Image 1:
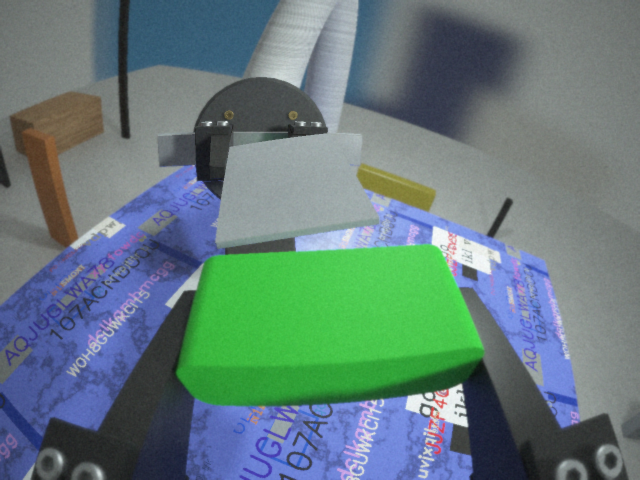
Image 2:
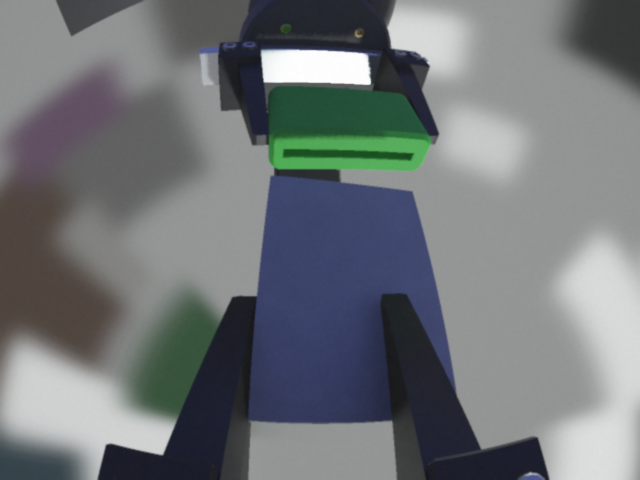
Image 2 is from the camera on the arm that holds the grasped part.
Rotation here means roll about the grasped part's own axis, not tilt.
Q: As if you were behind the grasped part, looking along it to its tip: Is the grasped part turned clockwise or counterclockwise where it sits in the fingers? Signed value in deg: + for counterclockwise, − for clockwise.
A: -9
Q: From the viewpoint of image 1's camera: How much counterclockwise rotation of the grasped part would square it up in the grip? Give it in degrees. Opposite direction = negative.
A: -9
